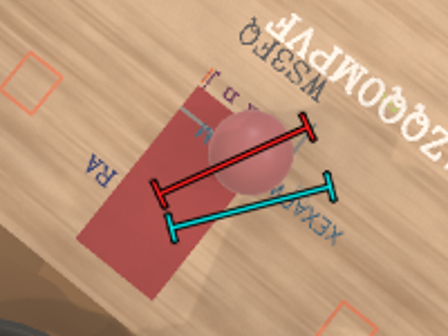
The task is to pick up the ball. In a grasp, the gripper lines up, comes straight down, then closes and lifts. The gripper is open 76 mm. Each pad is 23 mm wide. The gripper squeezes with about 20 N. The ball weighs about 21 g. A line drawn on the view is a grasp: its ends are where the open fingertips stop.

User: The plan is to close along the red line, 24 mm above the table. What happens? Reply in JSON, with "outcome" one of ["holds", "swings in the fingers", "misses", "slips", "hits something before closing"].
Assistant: {"outcome": "holds"}
